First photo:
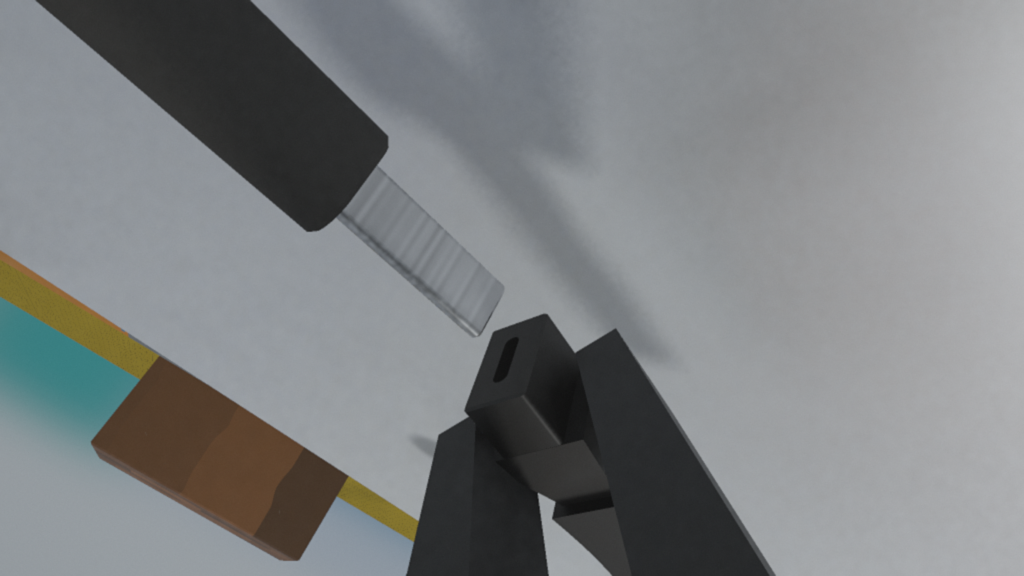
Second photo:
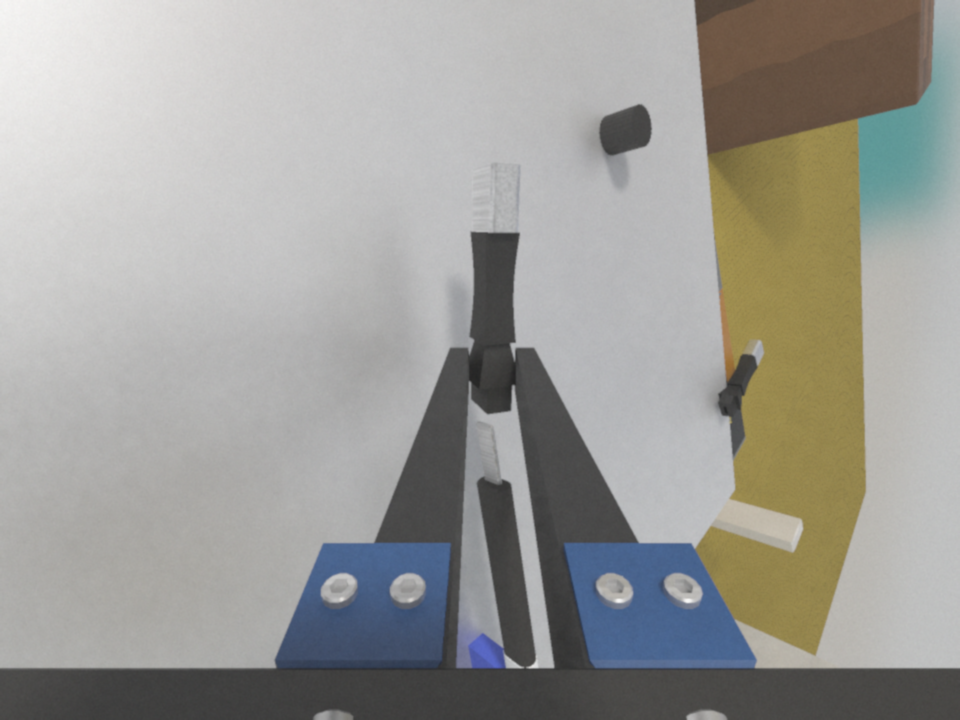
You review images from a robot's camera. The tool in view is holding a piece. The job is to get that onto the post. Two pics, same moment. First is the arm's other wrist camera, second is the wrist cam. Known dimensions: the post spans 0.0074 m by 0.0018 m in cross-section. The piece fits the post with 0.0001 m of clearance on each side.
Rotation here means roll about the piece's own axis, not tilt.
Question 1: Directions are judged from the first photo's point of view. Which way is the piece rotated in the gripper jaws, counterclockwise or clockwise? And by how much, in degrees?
22° clockwise
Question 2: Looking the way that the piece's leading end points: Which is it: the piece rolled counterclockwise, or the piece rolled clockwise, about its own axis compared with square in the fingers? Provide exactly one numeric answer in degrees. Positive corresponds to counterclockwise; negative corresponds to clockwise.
22
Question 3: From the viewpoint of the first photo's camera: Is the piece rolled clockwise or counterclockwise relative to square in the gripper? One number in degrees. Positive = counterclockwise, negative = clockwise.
-22
